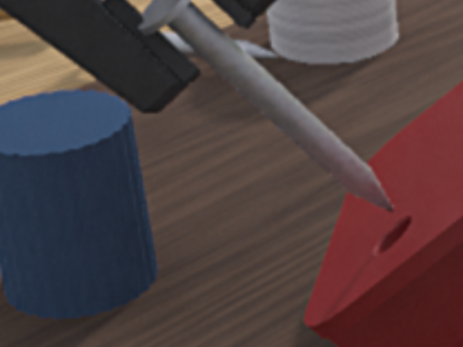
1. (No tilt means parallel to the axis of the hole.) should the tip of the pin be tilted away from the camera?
no
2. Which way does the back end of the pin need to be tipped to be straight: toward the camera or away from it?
The back end needs to be tipped away from the camera.
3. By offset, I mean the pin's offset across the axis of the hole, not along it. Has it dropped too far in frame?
No
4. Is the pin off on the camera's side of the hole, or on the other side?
the other side
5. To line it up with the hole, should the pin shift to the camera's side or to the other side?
the camera's side
